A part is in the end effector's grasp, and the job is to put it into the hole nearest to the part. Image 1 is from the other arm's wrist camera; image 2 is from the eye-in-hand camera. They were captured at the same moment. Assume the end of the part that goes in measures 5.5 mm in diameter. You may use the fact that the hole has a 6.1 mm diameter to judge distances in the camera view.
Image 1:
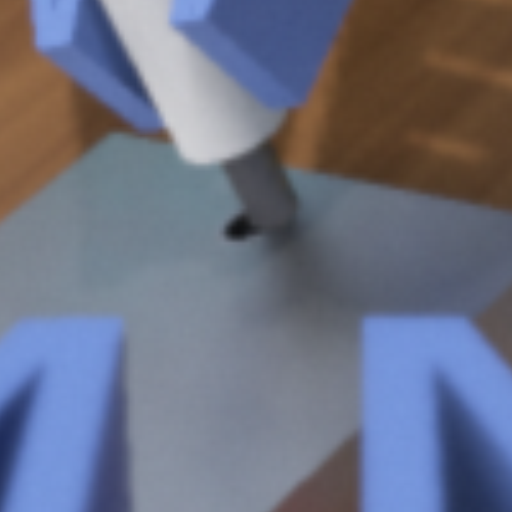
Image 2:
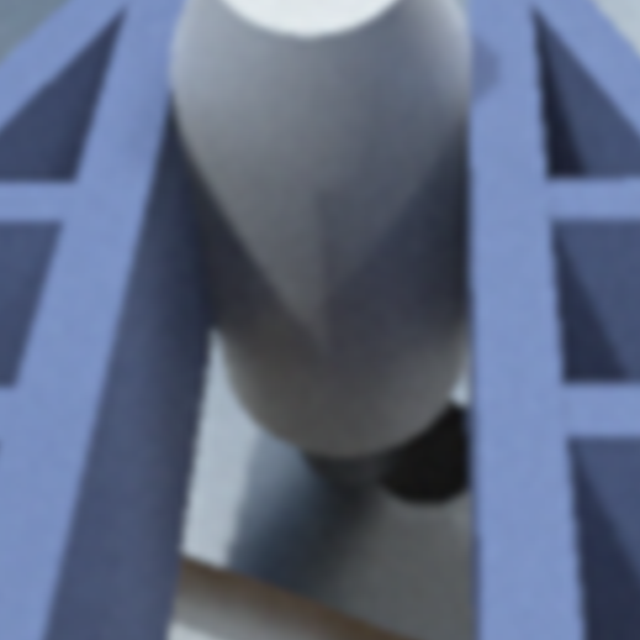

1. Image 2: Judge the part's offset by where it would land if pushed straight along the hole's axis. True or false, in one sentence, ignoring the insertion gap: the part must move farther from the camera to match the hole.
False, it must not move farther from the camera.

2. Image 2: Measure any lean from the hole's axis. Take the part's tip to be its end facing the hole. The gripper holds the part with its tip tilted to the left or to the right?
The tip is tilted to the left.

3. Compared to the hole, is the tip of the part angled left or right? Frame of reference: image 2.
Left.

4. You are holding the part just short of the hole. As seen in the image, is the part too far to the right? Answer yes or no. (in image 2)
No
